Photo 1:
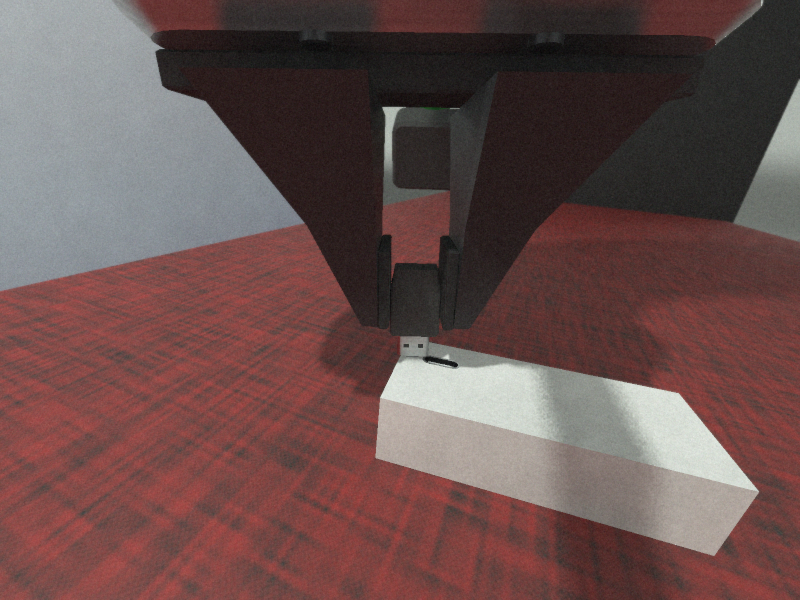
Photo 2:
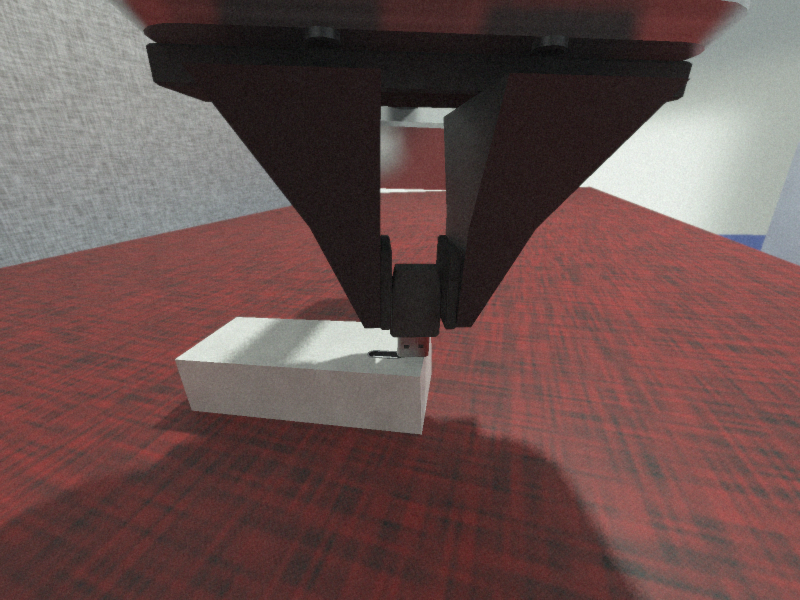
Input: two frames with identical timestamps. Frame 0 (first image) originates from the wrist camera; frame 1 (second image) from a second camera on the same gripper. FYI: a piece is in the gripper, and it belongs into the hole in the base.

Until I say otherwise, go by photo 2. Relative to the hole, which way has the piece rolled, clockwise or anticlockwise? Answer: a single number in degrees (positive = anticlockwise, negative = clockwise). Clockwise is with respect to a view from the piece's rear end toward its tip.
13.9
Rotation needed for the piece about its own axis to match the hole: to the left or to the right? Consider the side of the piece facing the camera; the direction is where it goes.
left
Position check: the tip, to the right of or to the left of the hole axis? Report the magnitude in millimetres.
right, 7 mm
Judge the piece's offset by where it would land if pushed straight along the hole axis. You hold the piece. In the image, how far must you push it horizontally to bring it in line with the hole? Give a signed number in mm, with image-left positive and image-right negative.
+7 mm
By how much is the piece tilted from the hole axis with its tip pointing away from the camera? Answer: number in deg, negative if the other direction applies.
0.5
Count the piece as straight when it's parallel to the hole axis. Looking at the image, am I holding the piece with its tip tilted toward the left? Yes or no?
Yes
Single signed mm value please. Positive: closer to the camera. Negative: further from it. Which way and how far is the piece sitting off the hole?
2
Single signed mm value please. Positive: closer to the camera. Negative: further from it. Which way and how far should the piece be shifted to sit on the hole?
-2
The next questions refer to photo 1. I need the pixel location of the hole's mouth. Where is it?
[441, 362]
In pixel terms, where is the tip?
[412, 354]
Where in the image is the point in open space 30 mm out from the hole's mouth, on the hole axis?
[458, 249]
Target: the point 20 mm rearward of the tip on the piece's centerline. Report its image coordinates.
[415, 283]
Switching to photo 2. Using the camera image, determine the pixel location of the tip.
[412, 355]
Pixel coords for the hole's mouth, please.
[384, 354]
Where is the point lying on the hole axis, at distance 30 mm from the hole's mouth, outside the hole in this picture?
[376, 244]
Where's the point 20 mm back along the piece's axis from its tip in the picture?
[415, 283]
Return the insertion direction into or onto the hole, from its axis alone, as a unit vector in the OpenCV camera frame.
[0.05, 0.93, 0.36]
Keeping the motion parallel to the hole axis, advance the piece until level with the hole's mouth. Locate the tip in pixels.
[412, 356]
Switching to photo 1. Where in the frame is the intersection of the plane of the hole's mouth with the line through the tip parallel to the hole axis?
[412, 355]
